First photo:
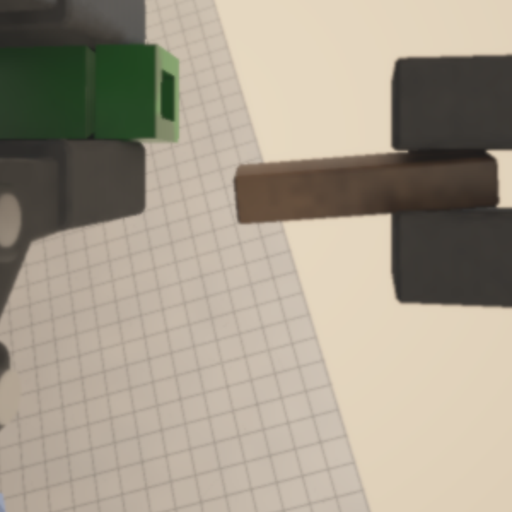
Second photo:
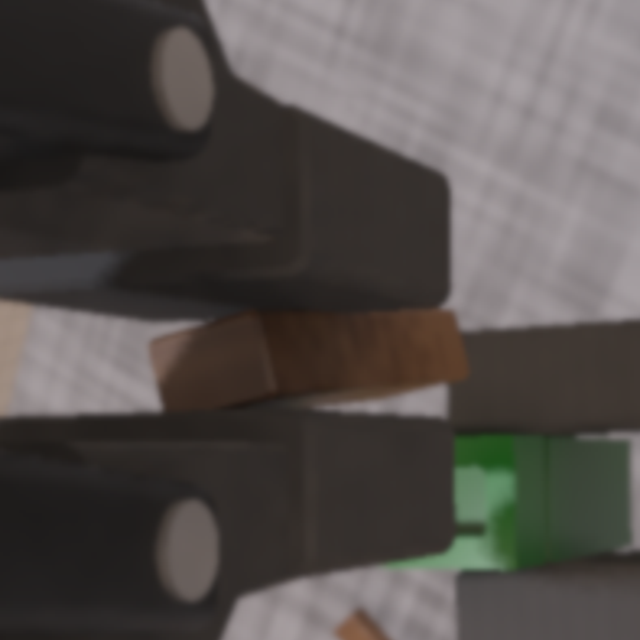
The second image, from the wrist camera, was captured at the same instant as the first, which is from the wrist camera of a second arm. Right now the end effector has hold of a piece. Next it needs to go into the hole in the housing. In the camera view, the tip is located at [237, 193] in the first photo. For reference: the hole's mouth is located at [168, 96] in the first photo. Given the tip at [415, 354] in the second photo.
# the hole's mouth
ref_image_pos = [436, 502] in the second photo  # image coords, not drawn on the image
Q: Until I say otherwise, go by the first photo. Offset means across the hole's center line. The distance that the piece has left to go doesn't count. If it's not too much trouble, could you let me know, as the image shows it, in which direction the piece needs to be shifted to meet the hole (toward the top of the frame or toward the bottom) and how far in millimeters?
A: Toward the top of the frame, 12 mm
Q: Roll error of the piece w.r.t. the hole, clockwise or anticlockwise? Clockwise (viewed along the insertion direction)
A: Anticlockwise
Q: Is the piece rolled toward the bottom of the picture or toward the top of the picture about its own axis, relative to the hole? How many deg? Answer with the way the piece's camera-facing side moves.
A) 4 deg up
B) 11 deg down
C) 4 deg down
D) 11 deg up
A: B
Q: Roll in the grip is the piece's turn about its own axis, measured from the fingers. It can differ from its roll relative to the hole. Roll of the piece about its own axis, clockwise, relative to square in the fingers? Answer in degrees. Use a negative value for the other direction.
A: -11
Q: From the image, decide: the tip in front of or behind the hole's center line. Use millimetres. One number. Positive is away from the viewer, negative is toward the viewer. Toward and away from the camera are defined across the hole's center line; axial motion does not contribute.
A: -3
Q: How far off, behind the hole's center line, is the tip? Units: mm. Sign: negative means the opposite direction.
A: -3
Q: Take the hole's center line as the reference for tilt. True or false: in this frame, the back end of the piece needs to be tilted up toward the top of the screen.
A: False
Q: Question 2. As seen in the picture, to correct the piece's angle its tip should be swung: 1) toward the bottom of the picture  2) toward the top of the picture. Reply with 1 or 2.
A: 2
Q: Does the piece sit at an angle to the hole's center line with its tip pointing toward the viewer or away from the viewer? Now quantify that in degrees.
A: 3 deg toward
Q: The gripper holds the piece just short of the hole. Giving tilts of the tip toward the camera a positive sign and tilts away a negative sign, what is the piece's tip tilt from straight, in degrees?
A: +3°
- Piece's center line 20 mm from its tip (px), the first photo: [401, 181]
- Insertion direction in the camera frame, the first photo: [-0.98, 0.00, 0.20]
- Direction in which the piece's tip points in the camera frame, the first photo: [-0.98, 0.08, 0.15]
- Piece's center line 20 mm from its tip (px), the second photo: [289, 363]
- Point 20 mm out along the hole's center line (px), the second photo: [333, 510]
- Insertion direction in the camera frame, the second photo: [0.39, 0.01, 0.92]
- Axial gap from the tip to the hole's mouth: 9 mm
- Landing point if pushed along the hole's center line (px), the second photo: [459, 360]
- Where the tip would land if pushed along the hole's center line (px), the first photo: [163, 193]
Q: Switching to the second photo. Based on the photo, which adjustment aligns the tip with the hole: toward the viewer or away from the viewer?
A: Away
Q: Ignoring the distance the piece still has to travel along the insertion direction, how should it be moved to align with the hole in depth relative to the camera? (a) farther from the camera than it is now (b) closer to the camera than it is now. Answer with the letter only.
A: a
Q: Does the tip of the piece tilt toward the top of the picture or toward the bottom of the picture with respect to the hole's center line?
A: Up
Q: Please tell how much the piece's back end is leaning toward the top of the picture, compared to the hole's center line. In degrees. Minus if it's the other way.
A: -5
